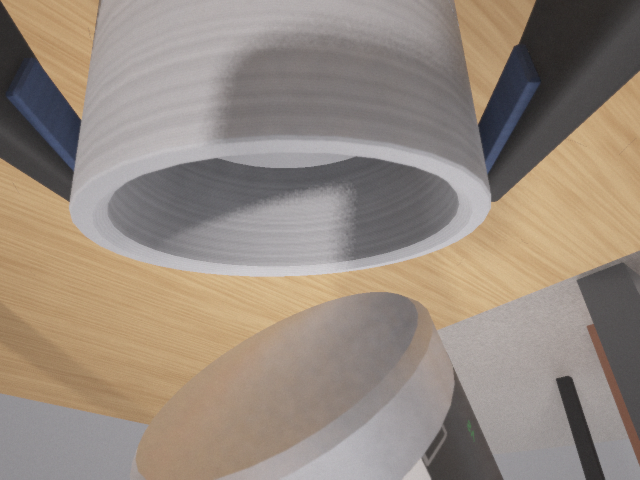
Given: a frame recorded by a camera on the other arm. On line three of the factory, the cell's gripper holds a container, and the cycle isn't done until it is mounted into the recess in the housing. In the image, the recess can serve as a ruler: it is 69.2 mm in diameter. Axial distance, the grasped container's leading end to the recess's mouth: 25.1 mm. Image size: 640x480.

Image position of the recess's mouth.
[290, 238]
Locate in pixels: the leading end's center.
[280, 362]
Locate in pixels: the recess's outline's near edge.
[292, 160]
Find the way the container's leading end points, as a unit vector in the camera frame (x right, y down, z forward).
[-0.42, -0.90, -0.12]
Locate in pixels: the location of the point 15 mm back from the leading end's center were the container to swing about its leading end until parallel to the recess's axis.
[281, 440]
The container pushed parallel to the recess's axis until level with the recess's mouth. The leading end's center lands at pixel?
[277, 249]
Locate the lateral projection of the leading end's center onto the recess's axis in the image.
[293, 362]
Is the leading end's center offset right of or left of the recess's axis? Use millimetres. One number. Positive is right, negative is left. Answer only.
-2.7
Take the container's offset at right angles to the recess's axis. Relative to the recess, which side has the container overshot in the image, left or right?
Left
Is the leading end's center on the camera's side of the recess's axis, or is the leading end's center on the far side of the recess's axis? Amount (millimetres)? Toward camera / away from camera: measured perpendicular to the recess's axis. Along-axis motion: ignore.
7.9 mm to the far side
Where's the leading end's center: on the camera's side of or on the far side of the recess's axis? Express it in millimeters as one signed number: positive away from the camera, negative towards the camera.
7.9
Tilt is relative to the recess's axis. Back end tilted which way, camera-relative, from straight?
Away from the camera.
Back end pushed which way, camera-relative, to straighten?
Toward the camera.
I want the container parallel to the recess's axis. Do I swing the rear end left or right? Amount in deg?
24 deg left
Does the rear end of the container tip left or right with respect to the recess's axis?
right
